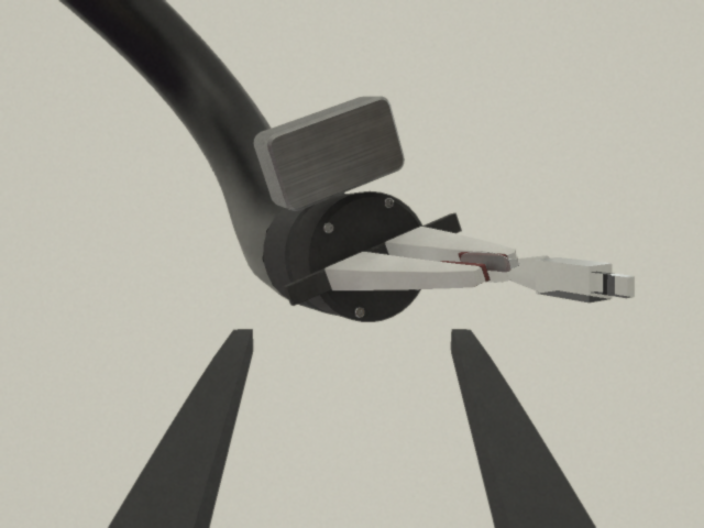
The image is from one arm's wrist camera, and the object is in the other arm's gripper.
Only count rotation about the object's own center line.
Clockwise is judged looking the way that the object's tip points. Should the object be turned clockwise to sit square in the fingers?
Yes
